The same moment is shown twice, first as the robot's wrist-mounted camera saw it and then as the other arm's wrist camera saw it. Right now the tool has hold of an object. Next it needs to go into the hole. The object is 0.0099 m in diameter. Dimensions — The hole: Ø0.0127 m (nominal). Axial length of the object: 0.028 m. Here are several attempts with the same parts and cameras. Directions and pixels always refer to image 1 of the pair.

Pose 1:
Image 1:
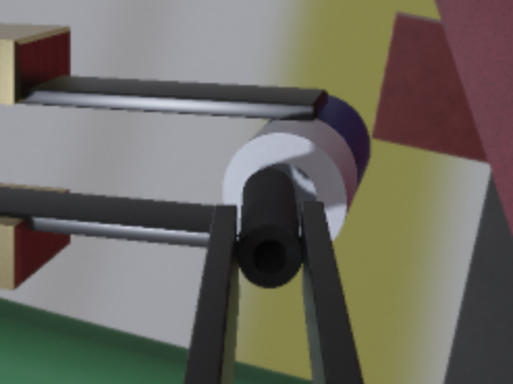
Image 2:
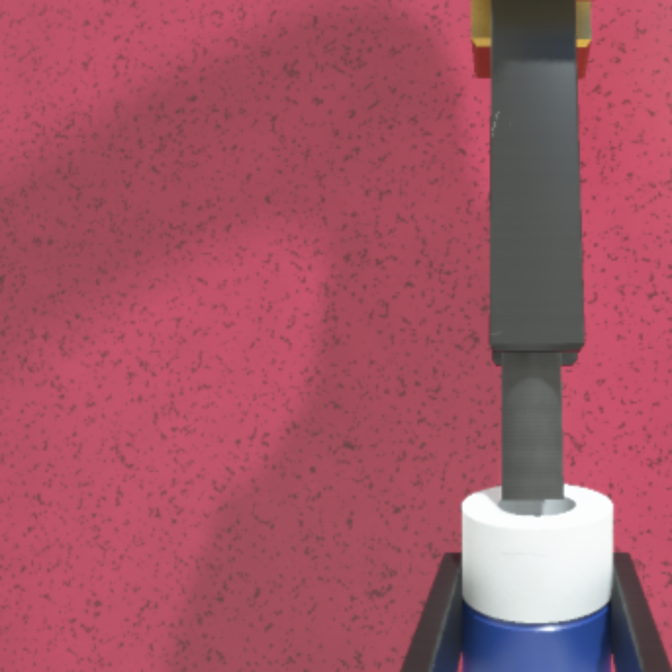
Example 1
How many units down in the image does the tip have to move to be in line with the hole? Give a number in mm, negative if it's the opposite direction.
0.8
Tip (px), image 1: (268, 194)
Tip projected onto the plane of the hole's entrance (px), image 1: (270, 191)

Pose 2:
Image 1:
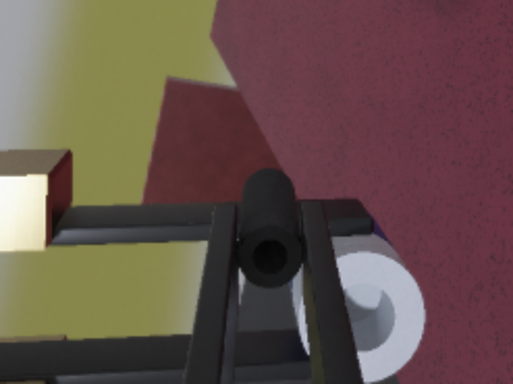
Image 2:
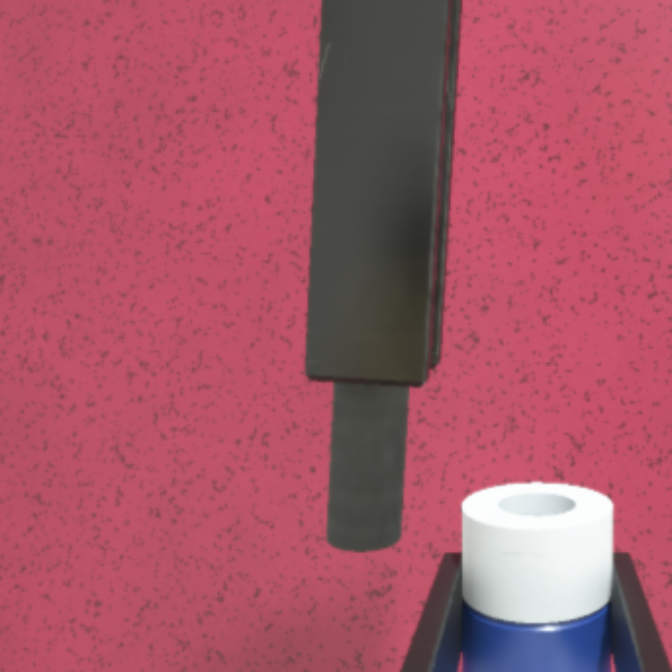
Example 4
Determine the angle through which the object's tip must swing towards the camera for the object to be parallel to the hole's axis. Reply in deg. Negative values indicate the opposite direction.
-3
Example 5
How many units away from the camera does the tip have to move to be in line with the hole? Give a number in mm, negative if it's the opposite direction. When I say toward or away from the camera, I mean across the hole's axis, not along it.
27.9
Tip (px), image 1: (268, 194)
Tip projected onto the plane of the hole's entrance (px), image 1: (268, 192)
